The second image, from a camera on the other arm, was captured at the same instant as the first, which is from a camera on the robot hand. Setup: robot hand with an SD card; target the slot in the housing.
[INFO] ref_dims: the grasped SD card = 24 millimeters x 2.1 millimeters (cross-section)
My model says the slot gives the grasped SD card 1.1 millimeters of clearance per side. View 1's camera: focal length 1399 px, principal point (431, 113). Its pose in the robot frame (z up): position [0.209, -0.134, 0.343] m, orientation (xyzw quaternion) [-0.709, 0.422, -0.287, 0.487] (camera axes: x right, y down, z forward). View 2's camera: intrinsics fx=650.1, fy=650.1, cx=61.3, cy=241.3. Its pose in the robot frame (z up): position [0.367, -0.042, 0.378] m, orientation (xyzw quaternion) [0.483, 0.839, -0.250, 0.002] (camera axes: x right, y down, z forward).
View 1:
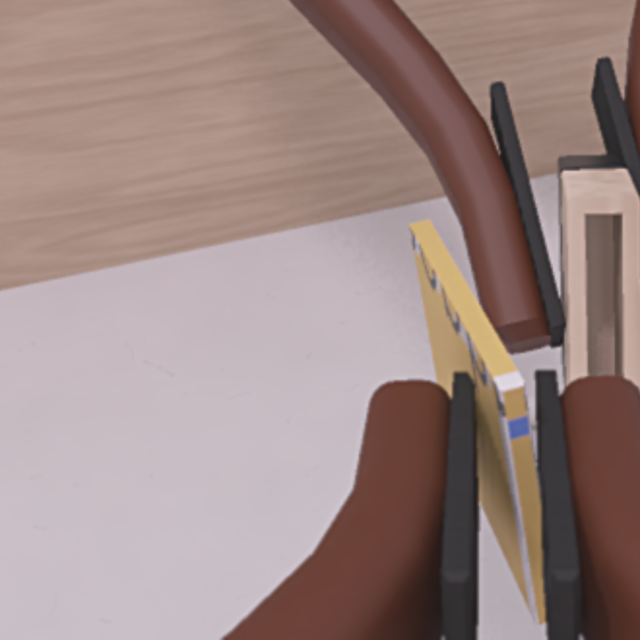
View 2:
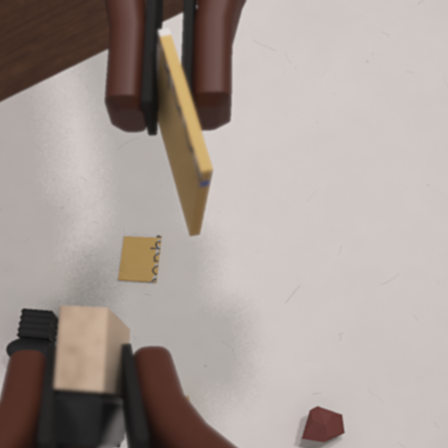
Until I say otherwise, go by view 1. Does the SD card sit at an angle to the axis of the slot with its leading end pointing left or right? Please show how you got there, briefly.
Leading end at (436, 324)
30 mm back along its center line: (523, 495)
If it were straight, that would be at (422, 448)
The difference has a component of 95.5 px right
At about 12.16 px/mm, that's 95.5 / 12.16 = 7.9 mm
Its back end leans asin(7.9 / 30) = 15° that way, so its leading end points left
Answer: left
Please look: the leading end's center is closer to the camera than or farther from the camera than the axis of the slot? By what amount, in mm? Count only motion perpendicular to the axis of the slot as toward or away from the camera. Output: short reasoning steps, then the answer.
View 1: leading end at (436, 324), slot at (605, 322)
View 2: leading end at (200, 206), slot at (98, 318)
Let g be the gap along the axis, d the offset away from view 1's camera, and s the offset to the right in view 1
s ≈ -18.4 mm
In view 1 it looks -3.6 mm out along the axis: 0.34 g + 0.93 d + 0.15 s = -3.6
In view 2 it looks 21.3 mm out along the axis: 0.99 g - 0.12 d - 0.02 s = 21.3
Solving: g = 20.1 mm, d = -8.3 mm
Answer: 8.3 mm closer
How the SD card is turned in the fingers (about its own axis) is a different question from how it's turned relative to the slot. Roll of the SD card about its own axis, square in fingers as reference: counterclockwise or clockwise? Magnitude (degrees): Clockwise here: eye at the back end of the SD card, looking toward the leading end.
6° counterclockwise
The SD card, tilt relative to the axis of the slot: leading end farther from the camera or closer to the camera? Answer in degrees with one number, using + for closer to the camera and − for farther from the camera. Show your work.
If it were straight, the SD card would be seen about 20° from end-on
It's seen about 32° from end-on
Its back end leans 32 - 20 = 12° farther from the camera, so its leading end points closer to the camera
Answer: +12
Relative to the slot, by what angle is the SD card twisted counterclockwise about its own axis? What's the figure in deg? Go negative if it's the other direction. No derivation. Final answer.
+8
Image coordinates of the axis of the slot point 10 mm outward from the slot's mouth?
(612, 353)
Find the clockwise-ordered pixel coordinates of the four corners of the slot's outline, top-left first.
(585, 215), (622, 214), (624, 427), (589, 428)
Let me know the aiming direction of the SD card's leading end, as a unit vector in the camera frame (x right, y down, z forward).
[-0.24, -0.33, 0.91]
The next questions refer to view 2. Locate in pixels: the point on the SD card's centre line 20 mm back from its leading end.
(174, 118)
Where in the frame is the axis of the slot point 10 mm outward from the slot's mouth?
(101, 267)
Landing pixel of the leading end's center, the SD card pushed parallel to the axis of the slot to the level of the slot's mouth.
(198, 317)
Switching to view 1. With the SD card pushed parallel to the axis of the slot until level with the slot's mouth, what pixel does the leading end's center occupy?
(443, 266)
